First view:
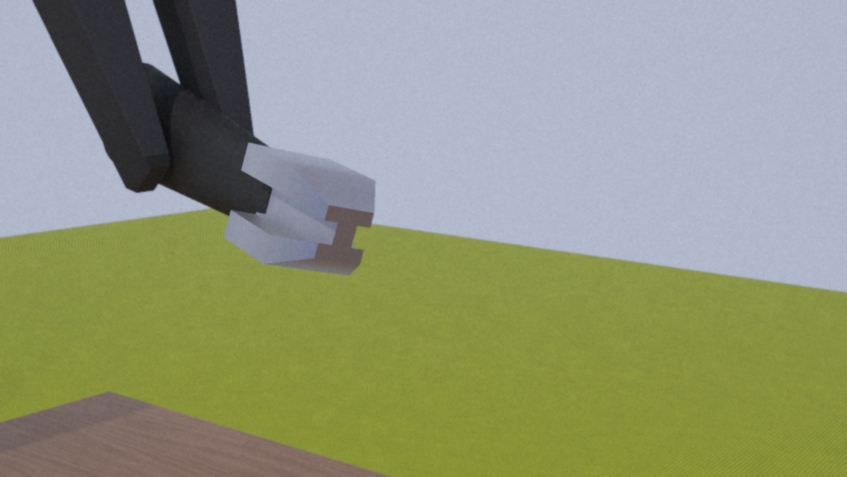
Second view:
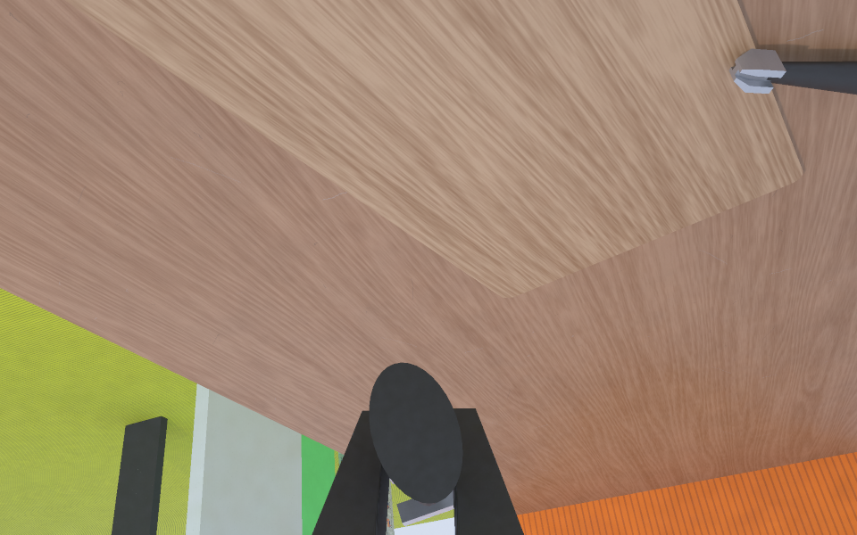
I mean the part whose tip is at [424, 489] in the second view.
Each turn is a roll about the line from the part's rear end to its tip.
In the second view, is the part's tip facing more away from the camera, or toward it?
Away

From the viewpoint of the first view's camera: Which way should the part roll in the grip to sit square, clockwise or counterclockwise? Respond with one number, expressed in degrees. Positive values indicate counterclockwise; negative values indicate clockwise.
+17
